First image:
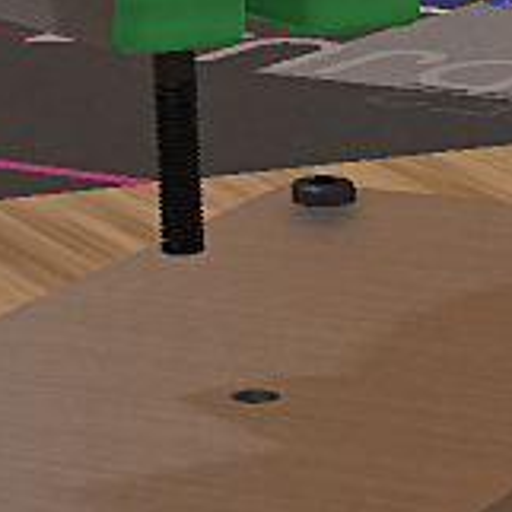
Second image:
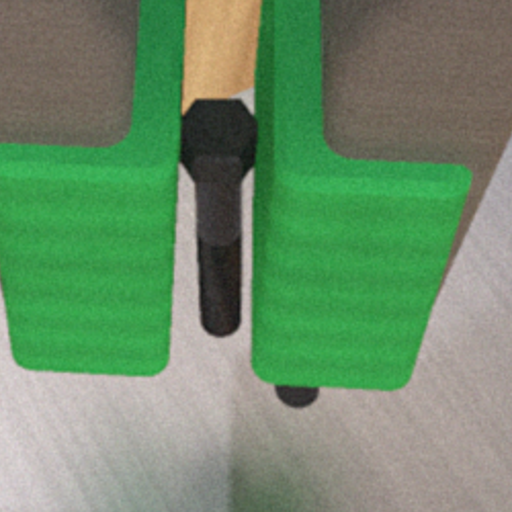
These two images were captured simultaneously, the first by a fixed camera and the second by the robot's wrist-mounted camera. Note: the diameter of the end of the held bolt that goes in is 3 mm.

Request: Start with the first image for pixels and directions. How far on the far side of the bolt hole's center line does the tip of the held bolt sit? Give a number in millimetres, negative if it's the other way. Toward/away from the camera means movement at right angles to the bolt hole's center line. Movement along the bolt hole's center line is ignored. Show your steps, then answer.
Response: The first image: tip at [183, 251], bolt hole at [254, 396]
The second image: tip at [220, 320], bolt hole at [297, 387]
Let g be the gap along the axis, d the offset away from the first image's camera, and s the offset to the right in the first image
s ≈ -4.6 mm
In the first image it looks 9.5 mm out along the axis: 0.96 g + 0.27 d = 9.5
In the second image it looks 3.7 mm out along the axis: 0.47 g + 0.8 d - 0.37 s = 3.7
Solving: g = 11.0 mm, d = -4.0 mm
=> -4.0

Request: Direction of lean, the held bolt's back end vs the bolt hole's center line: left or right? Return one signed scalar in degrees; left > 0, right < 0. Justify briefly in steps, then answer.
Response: Tip at [183, 251]
10 mm back along its center line: [175, 102]
If it were straight, that would be at [179, 102]
The difference has a component of 4.2 px left
At about 15.31 px/mm, that's 4.2 / 15.31 = 0.3 mm
Its back end leans asin(0.3 / 10) = 2° that way, so its tip points right
=> 2

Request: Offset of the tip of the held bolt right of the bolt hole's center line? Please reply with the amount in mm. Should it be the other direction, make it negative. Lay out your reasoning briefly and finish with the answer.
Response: Tip at [183, 251], bolt hole at [254, 396]
Gap along the axis ≈ 11.0 mm
Pushed straight in, it lands at [186, 412]
Its miss has a component of 68.8 px left
Scale that way ≈ 15.06 px/mm
Offset = 68.8 / 15.06 = 4.6 mm
=> -4.6
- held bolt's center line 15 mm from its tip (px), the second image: [218, 195]
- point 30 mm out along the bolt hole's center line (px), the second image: [329, 149]
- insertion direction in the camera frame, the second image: [0.04, 0.62, 0.79]
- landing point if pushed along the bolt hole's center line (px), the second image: [217, 394]
